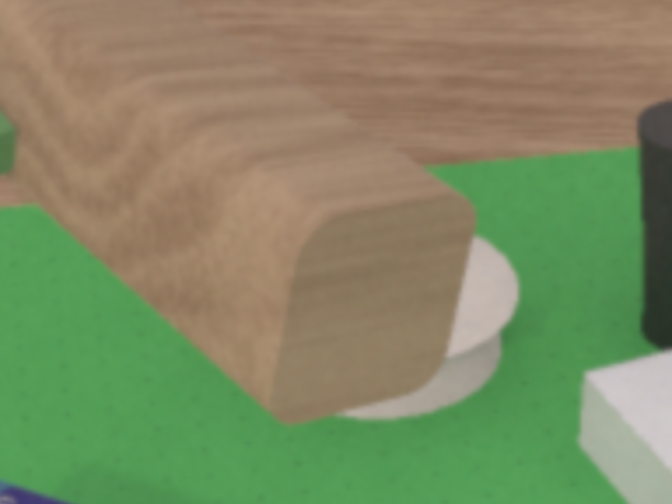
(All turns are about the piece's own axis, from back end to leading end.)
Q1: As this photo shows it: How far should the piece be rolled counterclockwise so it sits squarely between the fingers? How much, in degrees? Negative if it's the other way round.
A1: +12
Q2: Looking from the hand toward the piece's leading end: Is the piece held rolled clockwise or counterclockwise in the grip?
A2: Counterclockwise
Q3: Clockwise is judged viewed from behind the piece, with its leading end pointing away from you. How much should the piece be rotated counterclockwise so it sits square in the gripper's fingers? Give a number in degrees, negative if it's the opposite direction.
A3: -12
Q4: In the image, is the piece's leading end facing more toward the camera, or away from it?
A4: Toward
